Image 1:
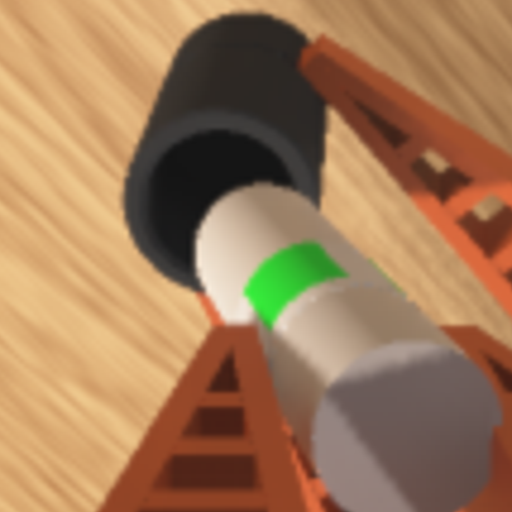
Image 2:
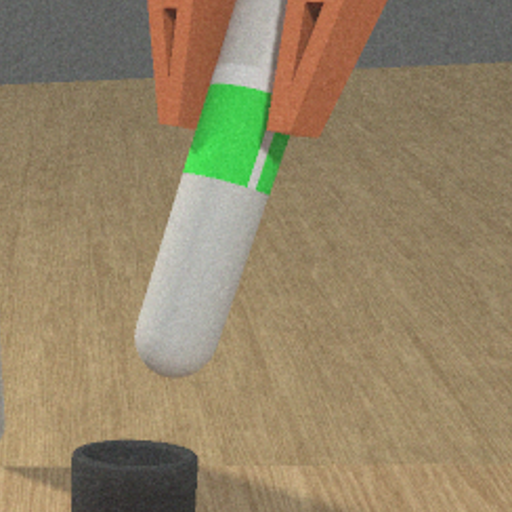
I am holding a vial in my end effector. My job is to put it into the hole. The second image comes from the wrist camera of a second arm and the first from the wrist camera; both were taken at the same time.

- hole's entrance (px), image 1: (220, 204)
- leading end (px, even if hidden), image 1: (252, 238)
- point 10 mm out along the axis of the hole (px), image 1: (211, 241)
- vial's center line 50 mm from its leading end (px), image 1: (397, 422)
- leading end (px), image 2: (163, 375)
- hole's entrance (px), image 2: (134, 452)
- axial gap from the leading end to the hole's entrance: 11.7 mm
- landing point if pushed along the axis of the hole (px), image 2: (159, 455)
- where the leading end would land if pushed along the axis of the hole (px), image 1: (260, 195)
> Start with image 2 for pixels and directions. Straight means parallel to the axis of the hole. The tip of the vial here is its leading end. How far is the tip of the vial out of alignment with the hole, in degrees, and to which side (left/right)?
15 degrees, left
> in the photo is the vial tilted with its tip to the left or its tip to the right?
left
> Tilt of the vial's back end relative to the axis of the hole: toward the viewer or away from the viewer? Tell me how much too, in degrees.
toward, 1 degree
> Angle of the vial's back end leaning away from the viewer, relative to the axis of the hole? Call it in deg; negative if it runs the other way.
-1
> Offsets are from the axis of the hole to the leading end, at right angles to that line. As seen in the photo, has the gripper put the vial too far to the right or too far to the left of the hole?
It has put it too far to the right.
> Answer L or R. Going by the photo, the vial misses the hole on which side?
R
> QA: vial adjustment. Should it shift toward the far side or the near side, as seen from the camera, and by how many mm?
Far side, 1.1 mm
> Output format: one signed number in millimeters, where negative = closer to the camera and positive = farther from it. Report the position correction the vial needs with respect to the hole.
1.1
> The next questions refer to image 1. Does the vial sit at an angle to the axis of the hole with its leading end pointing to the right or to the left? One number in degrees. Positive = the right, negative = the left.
-12
